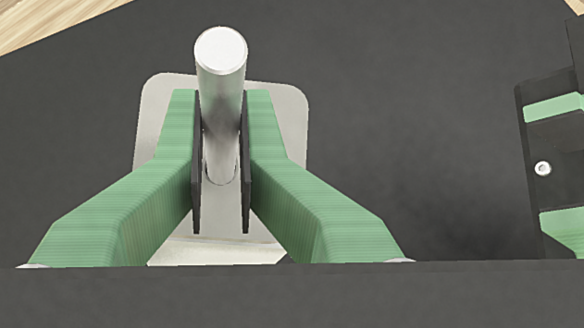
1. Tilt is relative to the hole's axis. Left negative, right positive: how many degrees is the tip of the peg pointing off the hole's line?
2.3°
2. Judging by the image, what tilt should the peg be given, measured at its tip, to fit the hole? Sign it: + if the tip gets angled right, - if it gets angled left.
-2.3°
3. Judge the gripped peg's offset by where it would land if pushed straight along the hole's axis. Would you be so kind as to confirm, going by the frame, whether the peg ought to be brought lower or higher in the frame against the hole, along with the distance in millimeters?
Higher, 1.7 mm
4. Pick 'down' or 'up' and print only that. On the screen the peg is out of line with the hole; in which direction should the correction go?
up
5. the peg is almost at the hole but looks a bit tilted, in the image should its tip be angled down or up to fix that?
its tip should be angled up.
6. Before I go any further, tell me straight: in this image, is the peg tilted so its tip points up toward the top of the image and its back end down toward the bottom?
No
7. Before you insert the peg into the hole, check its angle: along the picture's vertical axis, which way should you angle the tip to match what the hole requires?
Up
